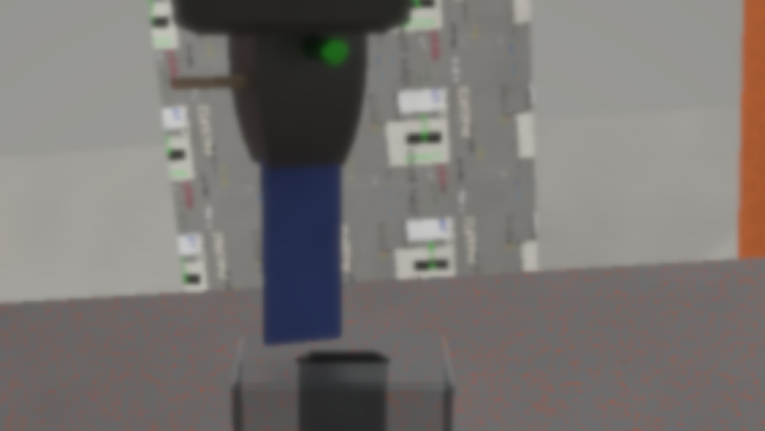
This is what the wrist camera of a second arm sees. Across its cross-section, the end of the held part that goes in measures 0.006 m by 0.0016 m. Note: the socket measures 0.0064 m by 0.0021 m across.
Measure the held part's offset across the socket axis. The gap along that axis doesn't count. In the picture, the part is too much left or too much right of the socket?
Too much left
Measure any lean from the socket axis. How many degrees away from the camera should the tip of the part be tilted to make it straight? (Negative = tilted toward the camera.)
5°
